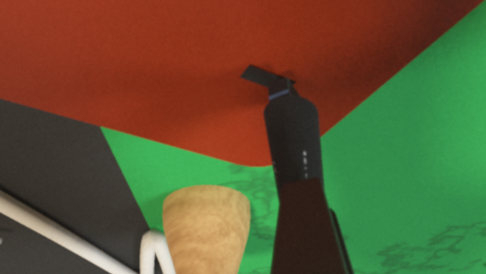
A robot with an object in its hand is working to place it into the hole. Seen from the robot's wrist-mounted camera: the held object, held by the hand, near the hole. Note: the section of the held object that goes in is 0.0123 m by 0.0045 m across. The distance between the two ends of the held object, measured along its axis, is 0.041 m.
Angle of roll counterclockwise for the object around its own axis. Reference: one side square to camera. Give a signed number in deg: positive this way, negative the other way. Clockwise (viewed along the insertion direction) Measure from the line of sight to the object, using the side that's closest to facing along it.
19.0

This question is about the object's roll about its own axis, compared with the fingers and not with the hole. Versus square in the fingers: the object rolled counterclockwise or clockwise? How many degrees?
8.0° counterclockwise

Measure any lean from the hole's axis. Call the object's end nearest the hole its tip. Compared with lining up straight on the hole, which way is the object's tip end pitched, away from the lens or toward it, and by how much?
Toward the lens, 2.3°

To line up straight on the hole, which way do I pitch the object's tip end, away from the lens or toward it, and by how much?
Away from the lens, 2.3°

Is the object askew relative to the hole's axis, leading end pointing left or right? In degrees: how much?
0.8° left

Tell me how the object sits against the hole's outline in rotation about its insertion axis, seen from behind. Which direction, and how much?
Clockwise, 31.4 degrees

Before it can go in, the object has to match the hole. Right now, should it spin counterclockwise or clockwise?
counterclockwise
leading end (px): (288, 94)
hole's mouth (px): (268, 79)
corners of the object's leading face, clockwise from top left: (268, 83), (286, 76), (306, 104), (289, 110)
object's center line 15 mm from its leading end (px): (295, 151)
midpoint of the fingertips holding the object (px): (310, 198)
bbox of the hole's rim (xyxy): [239, 63, 296, 93]
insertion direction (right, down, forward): [-0.02, -0.86, 0.51]

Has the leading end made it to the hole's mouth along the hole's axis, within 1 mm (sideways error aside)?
no
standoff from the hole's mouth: 4.6 mm
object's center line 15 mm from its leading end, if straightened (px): (294, 149)
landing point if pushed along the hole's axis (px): (286, 79)
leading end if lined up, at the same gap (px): (269, 94)
